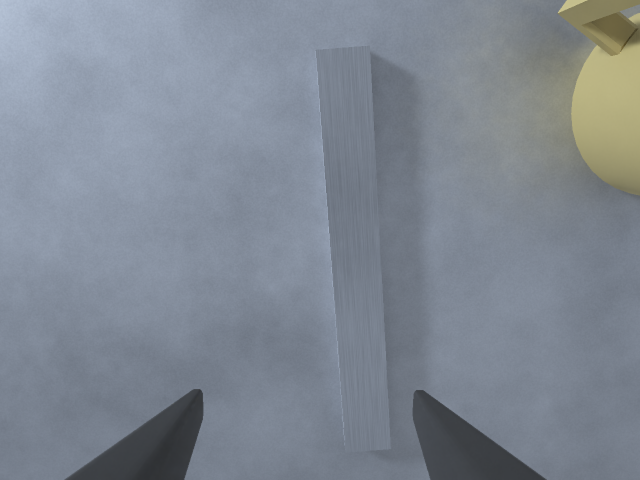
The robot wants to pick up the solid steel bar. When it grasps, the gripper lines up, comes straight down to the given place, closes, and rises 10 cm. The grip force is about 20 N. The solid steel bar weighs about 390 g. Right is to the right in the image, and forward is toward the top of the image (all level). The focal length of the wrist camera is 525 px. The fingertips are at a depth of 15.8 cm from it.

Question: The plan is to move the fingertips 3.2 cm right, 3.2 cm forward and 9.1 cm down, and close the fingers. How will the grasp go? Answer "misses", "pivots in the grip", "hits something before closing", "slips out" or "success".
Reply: success

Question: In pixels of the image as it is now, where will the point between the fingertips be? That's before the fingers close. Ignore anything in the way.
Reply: (378, 234)

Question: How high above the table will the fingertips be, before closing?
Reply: 0.4 cm

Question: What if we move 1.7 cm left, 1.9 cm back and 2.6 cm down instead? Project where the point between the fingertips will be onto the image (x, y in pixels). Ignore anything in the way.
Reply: (262, 414)

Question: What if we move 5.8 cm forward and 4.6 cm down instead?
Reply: (308, 190)

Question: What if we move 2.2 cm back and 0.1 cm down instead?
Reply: (308, 465)
